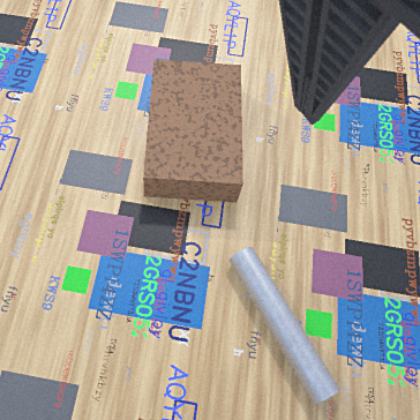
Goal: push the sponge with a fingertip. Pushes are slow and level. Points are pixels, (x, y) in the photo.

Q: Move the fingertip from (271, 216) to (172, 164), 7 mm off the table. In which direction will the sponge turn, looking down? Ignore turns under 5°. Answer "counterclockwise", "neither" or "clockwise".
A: clockwise

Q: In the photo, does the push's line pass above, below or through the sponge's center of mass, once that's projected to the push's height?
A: Below it

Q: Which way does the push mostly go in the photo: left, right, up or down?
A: left
